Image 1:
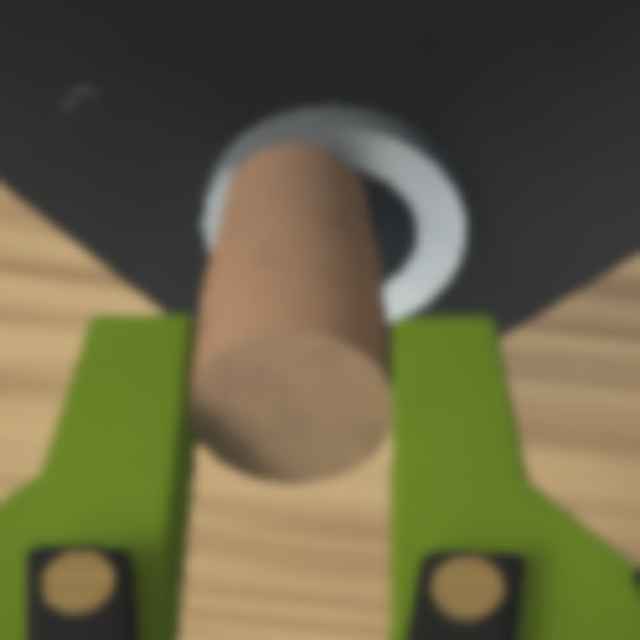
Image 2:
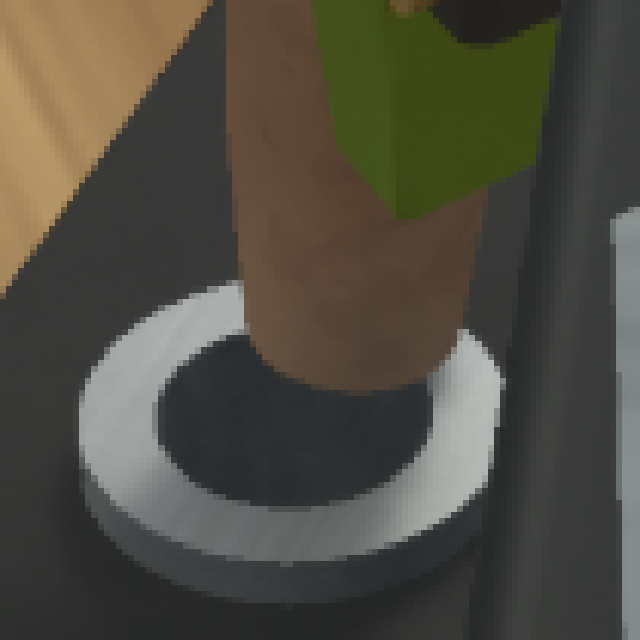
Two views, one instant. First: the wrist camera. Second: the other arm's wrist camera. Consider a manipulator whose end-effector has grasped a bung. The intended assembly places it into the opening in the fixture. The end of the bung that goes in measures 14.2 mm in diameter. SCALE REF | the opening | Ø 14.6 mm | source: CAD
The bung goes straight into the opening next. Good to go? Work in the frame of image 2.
Not yet. Swing the bung's tail end 3° to the left, pivoting on its tip. Move the bung 3 mm to the left and 5 mm nearer to the camera. Then slide it straight in.

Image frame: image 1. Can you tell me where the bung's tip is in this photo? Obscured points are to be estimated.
(296, 200)

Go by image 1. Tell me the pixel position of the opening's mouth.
(334, 233)

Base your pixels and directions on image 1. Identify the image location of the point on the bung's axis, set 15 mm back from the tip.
(293, 314)

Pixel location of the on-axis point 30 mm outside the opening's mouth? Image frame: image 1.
(321, 489)

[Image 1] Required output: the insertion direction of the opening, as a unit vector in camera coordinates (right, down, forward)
[0.02, -0.72, 0.69]

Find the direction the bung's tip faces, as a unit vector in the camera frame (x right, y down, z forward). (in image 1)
[-0.02, -0.69, 0.73]

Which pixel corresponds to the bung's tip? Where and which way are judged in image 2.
(352, 319)

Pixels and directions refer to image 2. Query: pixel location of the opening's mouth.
(293, 413)

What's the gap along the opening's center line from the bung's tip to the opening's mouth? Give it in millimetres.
2 mm

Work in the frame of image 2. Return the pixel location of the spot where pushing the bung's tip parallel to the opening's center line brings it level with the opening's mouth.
(353, 350)

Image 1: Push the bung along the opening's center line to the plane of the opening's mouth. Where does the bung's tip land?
(297, 185)

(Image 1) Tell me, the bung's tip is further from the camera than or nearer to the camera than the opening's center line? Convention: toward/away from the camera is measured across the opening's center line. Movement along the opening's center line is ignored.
nearer
